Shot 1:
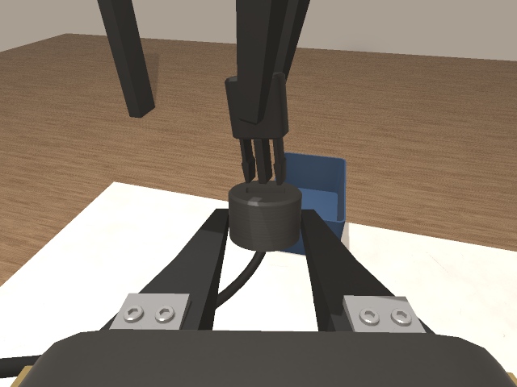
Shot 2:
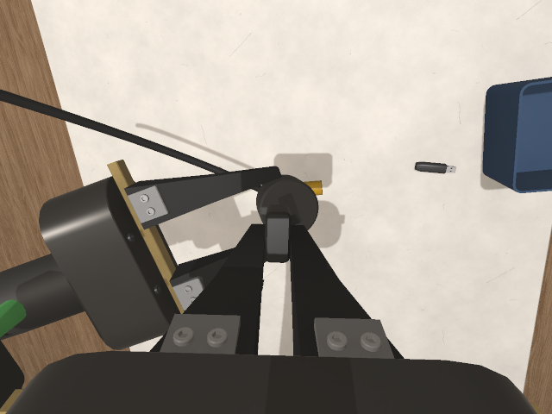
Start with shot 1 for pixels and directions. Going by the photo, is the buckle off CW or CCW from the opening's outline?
It's off 22° CW.

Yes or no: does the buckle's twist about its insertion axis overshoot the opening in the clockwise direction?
Yes

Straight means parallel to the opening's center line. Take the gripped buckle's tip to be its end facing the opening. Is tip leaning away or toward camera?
away

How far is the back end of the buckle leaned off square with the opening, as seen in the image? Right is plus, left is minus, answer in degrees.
-6°

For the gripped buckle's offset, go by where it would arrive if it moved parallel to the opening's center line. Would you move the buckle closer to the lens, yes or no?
No
